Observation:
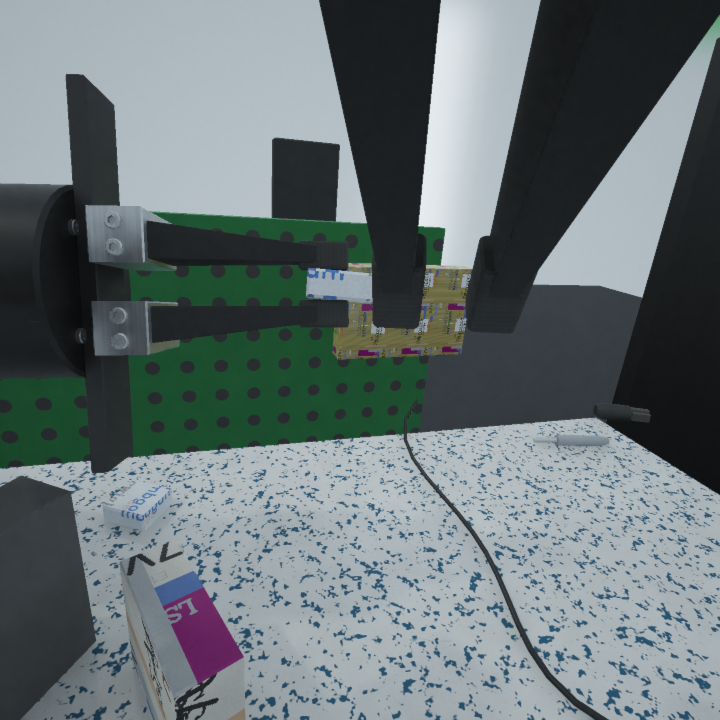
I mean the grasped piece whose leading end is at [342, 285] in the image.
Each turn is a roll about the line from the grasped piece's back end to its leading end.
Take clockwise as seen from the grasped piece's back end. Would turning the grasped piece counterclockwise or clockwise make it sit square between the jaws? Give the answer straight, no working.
clockwise
